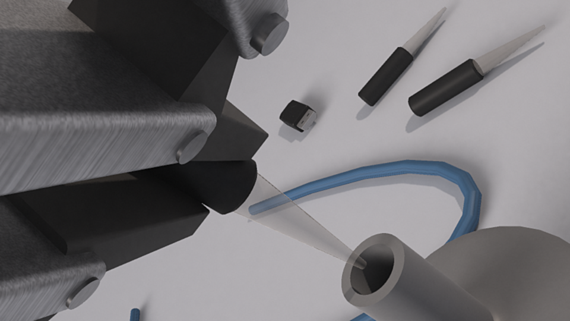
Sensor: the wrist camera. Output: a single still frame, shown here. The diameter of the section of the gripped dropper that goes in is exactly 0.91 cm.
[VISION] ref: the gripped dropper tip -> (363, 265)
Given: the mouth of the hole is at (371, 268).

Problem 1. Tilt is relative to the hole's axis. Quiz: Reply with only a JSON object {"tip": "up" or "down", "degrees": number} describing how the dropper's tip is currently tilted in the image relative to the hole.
{"tip": "up", "degrees": 2.9}
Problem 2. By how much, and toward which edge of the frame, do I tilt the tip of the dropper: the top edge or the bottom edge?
2.9° toward the bottom edge
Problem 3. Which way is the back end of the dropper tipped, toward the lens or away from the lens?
Away from the lens
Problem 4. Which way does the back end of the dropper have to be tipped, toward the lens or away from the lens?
Toward the lens
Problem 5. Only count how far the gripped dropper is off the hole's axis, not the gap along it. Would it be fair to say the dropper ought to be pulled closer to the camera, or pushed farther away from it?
pulled
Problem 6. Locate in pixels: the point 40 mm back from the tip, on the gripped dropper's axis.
(212, 171)
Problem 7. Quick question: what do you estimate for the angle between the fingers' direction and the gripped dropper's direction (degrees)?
54.7°
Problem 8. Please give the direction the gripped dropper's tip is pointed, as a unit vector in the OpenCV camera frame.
[0.76, 0.51, 0.40]
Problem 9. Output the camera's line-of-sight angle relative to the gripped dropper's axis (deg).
53.2°
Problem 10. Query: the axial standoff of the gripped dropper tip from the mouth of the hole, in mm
1.8 mm
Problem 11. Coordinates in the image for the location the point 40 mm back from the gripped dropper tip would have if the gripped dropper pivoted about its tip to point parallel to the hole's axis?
(221, 164)
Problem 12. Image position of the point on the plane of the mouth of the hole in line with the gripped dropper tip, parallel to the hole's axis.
(369, 269)
